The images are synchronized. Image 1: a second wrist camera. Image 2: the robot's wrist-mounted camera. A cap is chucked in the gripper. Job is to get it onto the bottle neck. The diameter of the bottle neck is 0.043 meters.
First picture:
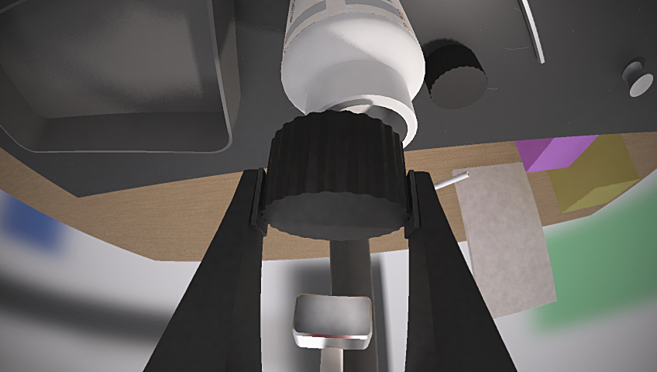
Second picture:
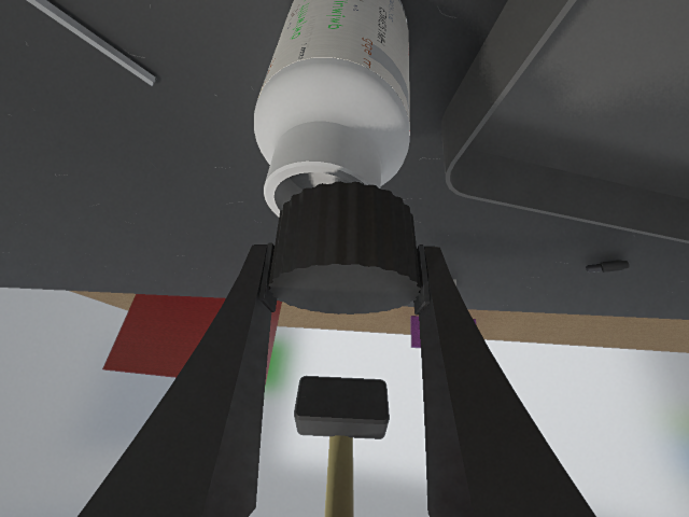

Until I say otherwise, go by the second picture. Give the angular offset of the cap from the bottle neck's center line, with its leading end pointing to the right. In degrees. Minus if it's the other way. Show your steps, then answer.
Leading end at (346, 226)
20 mm back along its center line: (344, 277)
If it were straight, that would be at (340, 277)
The difference has a component of 4.3 px to the right
At about 3.03 px/mm, that's 4.3 / 3.03 = 1.4 mm
Its rear end leans asin(1.4 / 20) = 4° that way, so its leading end points to the left
So: -4
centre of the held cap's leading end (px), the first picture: (336, 153)
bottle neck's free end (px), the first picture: (361, 136)
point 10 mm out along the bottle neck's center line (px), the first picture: (364, 158)
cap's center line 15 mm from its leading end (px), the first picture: (336, 191)
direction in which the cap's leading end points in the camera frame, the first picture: [0.02, -0.90, 0.44]
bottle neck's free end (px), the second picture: (321, 206)
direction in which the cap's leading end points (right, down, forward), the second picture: [0.02, -0.90, 0.44]
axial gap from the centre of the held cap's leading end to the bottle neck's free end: 7.6 mm
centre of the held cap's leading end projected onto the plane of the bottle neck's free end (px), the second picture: (347, 209)
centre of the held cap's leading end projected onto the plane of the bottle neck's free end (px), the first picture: (335, 136)
